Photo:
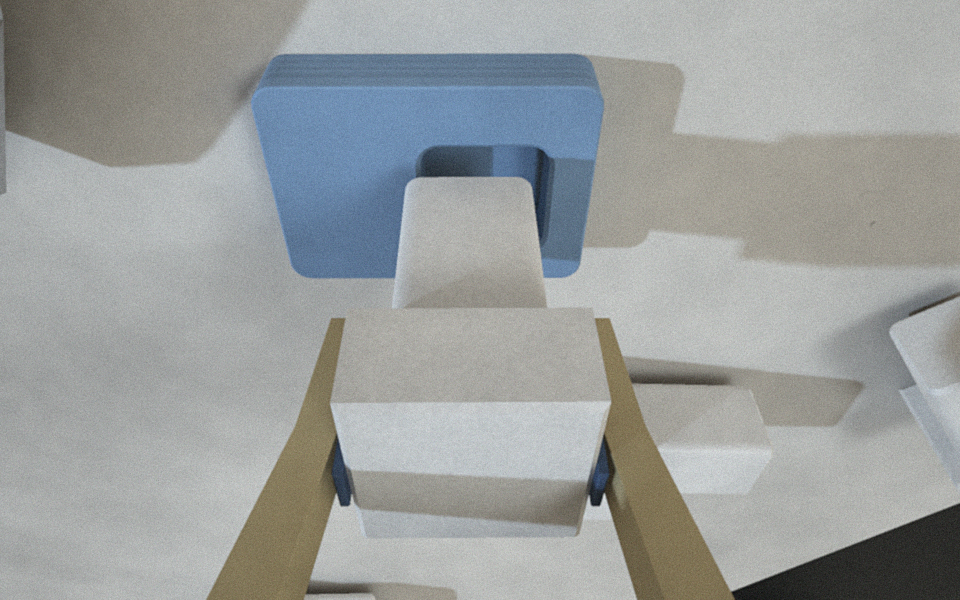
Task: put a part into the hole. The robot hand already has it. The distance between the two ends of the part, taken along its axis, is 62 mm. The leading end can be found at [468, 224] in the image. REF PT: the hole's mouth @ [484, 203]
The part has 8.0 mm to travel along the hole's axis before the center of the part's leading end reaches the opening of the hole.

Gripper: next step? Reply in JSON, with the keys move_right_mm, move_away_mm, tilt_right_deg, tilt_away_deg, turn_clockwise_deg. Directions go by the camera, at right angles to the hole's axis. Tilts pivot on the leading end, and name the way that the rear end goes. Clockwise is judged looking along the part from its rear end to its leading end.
{"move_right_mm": 3.5, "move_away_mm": 0.2, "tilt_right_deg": 0, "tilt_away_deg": 0, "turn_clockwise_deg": 0}
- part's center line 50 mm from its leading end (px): [470, 417]
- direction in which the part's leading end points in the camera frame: [-0.01, -0.69, 0.73]
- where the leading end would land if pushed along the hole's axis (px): [468, 202]
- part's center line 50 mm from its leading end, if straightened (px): [468, 418]
